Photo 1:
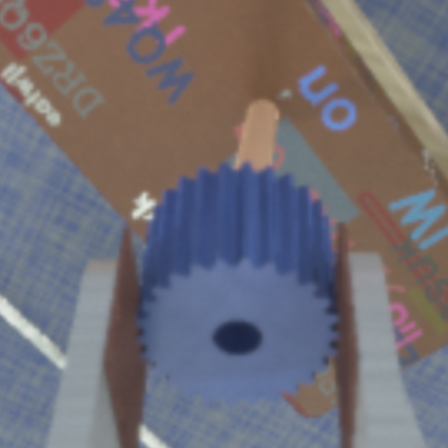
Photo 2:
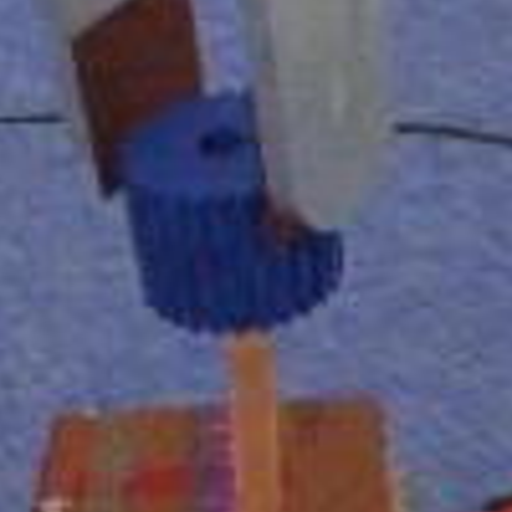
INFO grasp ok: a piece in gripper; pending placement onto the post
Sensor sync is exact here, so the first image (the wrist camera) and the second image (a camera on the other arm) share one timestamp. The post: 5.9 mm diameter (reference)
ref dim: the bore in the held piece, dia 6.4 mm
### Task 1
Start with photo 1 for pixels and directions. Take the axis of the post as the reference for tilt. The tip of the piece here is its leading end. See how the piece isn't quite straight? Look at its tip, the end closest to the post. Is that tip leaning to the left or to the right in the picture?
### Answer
Left

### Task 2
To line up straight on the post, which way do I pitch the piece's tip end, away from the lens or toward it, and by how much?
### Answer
Away from the lens, 11°

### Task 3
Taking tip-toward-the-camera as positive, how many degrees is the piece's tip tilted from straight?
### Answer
11 degrees
